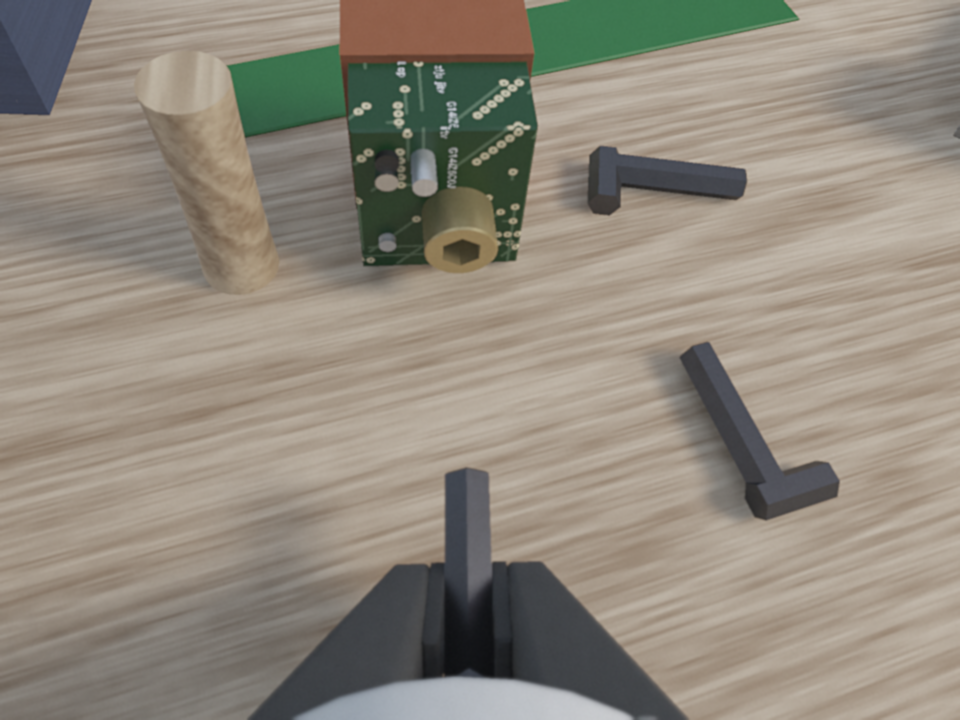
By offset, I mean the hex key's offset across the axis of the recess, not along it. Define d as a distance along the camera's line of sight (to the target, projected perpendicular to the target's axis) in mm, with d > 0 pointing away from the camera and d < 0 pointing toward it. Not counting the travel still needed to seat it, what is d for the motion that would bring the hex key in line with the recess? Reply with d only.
7.6
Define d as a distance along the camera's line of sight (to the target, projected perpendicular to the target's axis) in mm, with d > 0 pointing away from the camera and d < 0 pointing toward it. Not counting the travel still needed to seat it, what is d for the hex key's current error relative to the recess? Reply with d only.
-7.6
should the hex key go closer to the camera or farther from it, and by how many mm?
farther from the camera, 7.6 mm
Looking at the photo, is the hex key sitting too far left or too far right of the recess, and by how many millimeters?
Too far left, 3.0 mm
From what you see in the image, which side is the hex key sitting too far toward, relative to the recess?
The left
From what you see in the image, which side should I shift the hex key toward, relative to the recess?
The right
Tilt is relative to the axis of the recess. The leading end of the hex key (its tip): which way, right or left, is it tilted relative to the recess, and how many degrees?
Right, 4°
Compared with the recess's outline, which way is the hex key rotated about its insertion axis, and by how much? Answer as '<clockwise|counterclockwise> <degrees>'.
counterclockwise 4
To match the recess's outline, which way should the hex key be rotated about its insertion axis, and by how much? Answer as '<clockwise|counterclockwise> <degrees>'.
clockwise 4
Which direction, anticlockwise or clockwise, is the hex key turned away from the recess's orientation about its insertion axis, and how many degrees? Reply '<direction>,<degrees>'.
anticlockwise,4
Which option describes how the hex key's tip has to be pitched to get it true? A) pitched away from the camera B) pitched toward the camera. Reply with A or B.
B
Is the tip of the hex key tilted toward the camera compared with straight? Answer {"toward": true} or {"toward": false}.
{"toward": false}
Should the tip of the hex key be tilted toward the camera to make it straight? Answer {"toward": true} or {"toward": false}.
{"toward": true}
